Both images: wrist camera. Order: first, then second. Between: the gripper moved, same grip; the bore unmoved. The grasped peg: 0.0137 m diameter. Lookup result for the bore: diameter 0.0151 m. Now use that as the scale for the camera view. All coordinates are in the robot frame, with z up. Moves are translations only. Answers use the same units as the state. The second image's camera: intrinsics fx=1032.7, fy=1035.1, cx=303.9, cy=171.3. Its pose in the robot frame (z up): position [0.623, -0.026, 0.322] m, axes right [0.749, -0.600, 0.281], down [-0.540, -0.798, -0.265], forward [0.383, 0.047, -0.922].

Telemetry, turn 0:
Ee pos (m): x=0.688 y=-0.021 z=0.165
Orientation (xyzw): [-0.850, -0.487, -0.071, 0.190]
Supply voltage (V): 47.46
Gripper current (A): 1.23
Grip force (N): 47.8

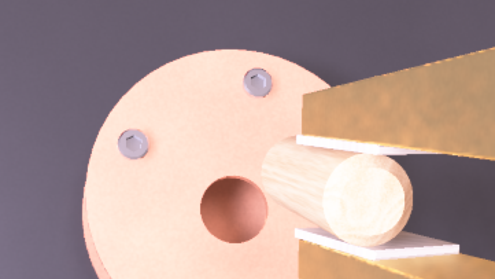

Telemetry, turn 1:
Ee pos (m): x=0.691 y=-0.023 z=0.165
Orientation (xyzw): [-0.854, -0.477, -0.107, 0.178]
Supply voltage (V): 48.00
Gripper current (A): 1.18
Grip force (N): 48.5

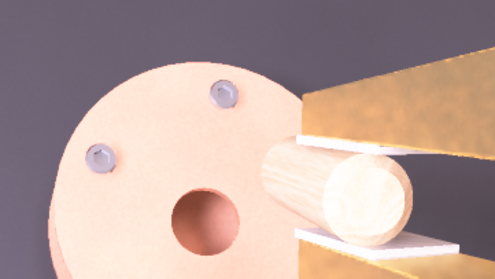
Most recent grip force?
48.5 N

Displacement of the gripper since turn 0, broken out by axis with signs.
x=0.003 y=-0.002 z=0.000
